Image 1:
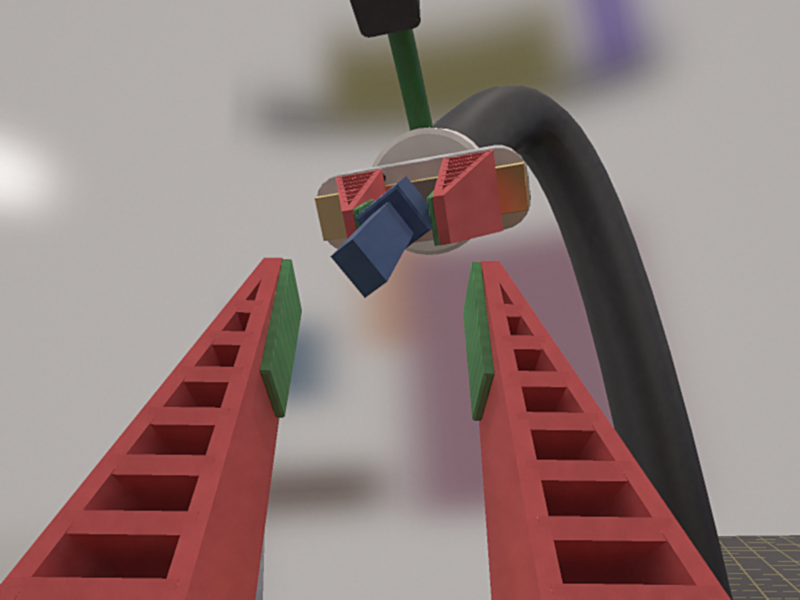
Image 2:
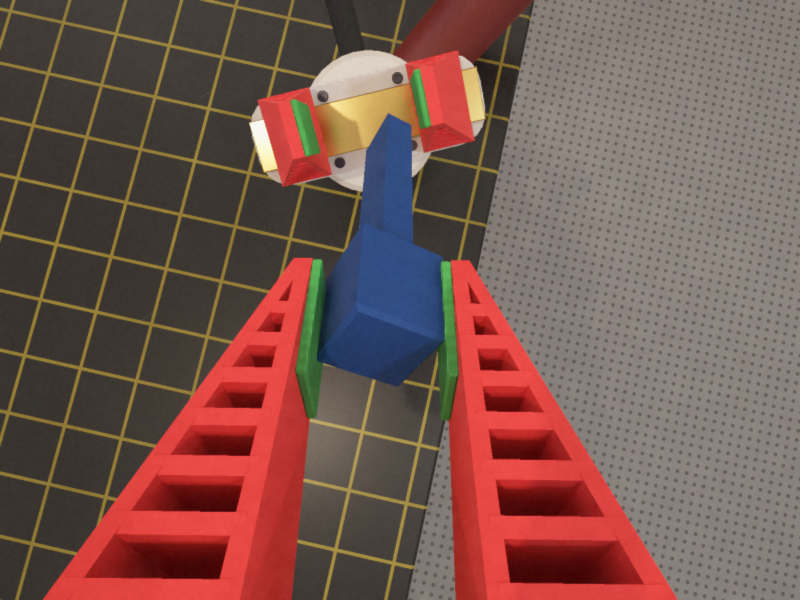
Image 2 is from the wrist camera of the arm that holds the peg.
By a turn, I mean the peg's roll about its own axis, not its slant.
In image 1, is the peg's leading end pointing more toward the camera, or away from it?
toward
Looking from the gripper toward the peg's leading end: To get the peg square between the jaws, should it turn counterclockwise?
yes
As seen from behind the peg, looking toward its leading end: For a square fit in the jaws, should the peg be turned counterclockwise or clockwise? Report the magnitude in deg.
28° counterclockwise
